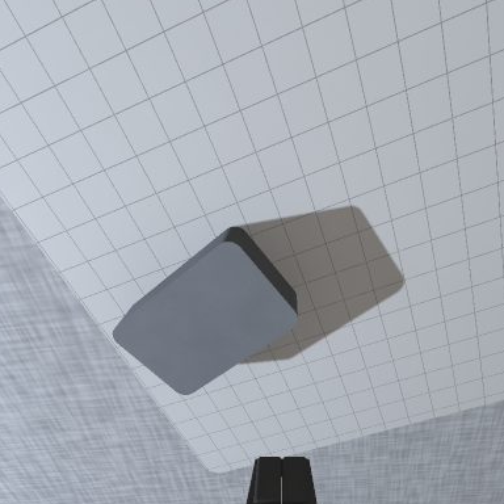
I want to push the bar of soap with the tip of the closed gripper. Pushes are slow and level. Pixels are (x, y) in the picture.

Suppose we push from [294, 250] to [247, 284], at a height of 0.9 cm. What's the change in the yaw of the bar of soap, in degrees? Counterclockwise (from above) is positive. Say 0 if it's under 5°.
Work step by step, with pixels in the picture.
In the picture, it goes mostly left.
The center of mass is at [208, 316]. Projected to the push's height, it's at [209, 312].
The push's line passes through the center of mass.
Pushing left, through the center of mass, slides it with almost no turn.
Answer: 0
